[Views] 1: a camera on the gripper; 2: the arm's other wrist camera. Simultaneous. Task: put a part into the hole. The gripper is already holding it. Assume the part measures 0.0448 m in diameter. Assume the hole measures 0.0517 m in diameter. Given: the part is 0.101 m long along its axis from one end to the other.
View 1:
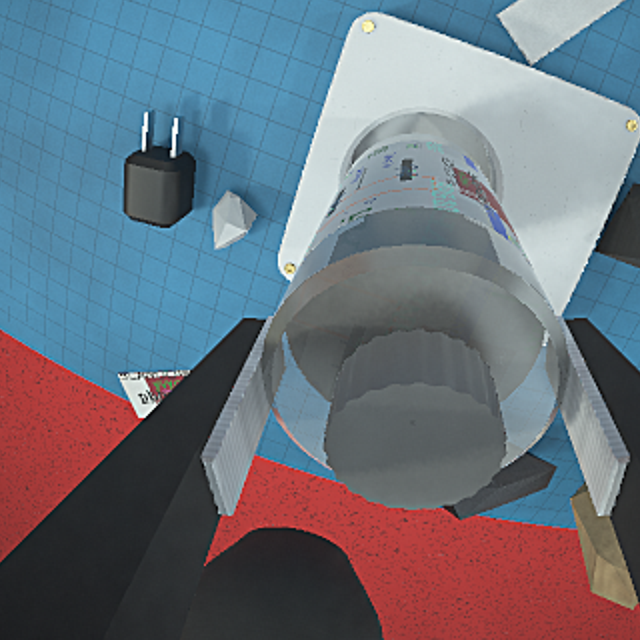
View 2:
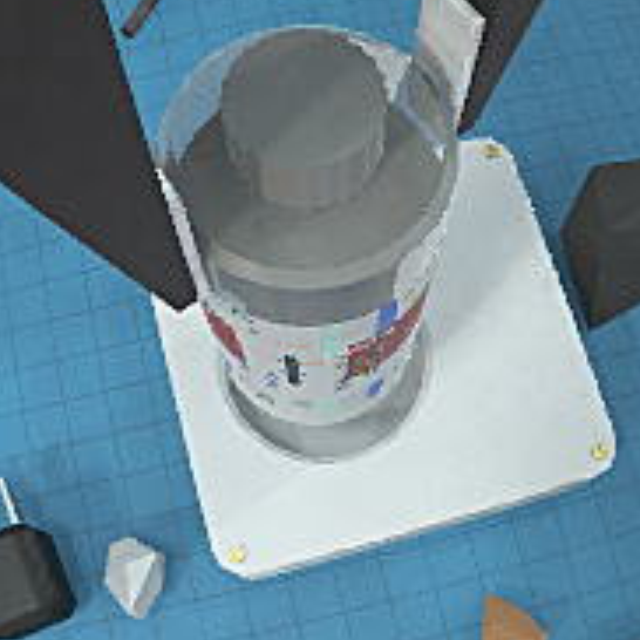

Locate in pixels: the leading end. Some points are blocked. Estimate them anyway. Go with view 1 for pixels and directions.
(415, 207)
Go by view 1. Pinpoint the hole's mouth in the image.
(421, 190)
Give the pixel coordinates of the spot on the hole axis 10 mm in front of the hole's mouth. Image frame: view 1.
(421, 198)
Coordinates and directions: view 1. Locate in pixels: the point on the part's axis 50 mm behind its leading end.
(415, 279)
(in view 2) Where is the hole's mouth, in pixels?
(324, 356)
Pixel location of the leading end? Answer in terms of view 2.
(315, 332)
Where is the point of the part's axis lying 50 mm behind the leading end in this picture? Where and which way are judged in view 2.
(311, 247)
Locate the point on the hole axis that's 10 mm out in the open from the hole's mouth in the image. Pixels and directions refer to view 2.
(324, 344)
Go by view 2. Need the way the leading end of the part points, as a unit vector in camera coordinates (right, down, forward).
[0.01, 0.27, 0.96]
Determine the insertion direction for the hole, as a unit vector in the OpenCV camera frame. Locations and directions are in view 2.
[0.01, 0.27, 0.96]
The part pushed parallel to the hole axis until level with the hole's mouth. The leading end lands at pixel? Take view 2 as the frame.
(317, 358)
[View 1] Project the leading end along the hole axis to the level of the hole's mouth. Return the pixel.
(415, 188)
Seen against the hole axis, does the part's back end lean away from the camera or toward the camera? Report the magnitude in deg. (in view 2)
toward, 0.1°
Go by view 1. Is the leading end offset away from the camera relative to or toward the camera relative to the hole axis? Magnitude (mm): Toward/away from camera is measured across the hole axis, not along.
toward, 0.6 mm
